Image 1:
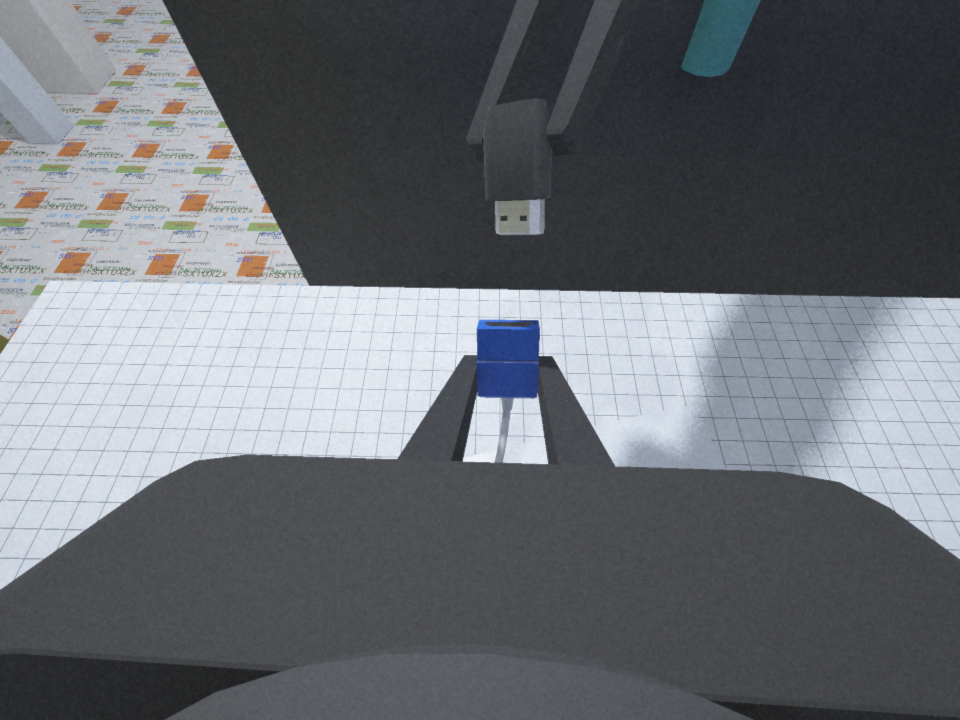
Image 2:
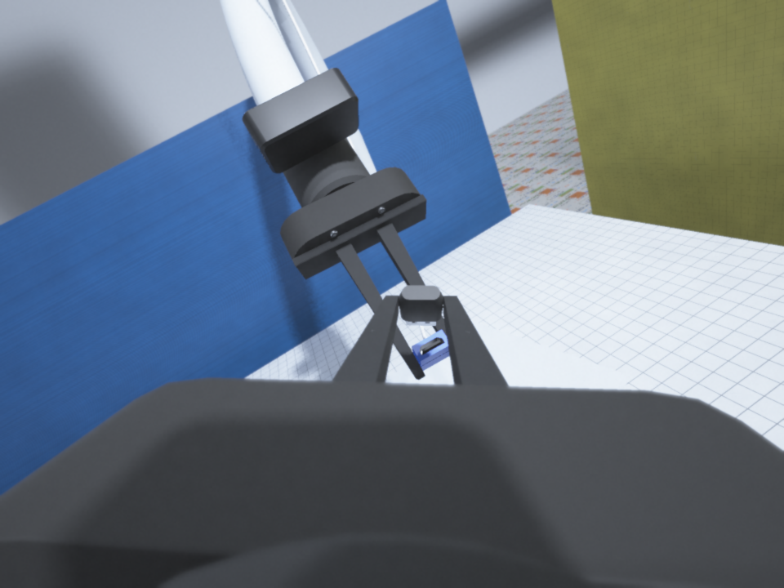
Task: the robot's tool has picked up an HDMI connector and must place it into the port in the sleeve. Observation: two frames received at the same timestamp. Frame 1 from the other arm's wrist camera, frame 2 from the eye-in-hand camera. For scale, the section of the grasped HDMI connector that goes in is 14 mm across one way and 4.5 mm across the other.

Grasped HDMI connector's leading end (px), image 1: (517, 233)
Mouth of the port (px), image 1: (508, 324)
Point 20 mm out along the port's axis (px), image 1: (509, 259)
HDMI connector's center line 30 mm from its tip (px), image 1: (516, 111)
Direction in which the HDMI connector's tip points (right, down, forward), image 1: [0.05, 0.93, 0.36]
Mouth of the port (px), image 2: (431, 345)
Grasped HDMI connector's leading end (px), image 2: (421, 321)
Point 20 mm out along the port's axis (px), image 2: (430, 332)
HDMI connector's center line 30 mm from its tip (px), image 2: (420, 294)
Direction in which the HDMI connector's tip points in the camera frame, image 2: [0.08, 0.44, 0.90]
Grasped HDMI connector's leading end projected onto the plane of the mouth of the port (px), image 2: (423, 340)
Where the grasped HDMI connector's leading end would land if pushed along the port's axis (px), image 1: (515, 329)
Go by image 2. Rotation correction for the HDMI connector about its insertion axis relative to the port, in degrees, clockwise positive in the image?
-30.4
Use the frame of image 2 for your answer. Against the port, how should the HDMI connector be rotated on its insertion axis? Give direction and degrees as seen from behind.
Anticlockwise 30.4°
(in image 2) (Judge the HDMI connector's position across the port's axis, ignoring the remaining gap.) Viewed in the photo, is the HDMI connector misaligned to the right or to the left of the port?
Left
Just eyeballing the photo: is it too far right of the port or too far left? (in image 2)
It's too far left.
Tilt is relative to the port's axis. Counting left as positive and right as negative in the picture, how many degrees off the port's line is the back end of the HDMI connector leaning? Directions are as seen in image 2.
-2.3°
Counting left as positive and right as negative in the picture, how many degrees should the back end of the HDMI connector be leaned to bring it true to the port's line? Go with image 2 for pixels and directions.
2.3°
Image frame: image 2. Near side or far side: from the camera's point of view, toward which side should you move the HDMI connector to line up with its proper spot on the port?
Near side
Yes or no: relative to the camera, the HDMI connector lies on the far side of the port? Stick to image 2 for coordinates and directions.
Yes
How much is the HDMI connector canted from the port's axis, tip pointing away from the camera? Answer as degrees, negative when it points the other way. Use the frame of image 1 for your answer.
-1.1
